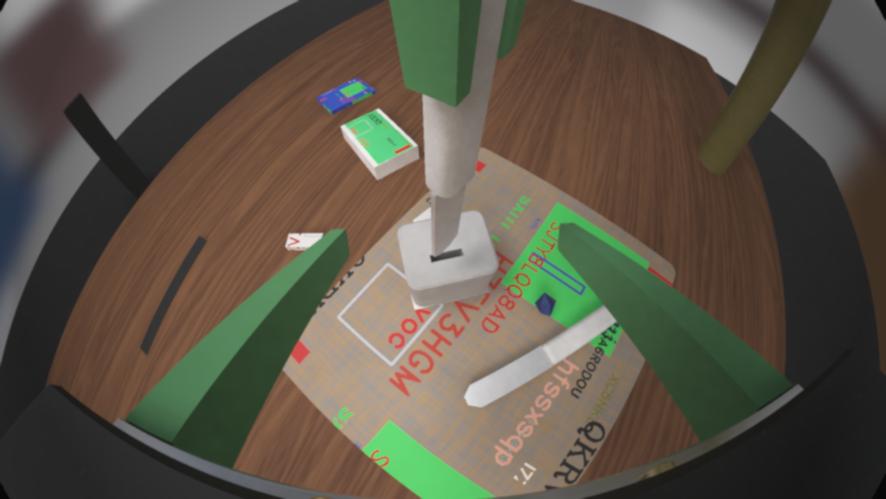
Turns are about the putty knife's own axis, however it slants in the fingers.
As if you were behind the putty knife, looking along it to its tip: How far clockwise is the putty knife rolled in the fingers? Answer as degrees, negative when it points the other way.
11
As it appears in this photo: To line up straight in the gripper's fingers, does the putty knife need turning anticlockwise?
yes
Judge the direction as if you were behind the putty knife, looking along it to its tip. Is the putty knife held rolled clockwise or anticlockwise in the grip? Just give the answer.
clockwise
